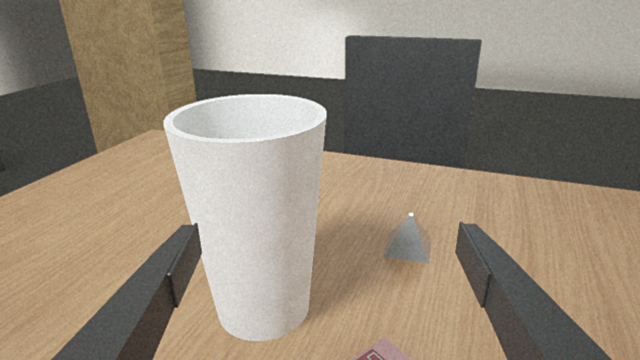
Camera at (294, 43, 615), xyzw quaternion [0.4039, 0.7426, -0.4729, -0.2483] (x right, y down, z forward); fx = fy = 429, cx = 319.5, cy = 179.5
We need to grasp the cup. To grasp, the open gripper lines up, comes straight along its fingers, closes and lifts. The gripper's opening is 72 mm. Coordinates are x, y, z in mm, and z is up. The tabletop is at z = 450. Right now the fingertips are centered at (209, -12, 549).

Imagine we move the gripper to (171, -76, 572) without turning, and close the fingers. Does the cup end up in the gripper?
No.

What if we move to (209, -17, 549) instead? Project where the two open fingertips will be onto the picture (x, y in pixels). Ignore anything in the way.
(187, 232) and (438, 231)

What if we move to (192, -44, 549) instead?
(171, 188) and (378, 187)
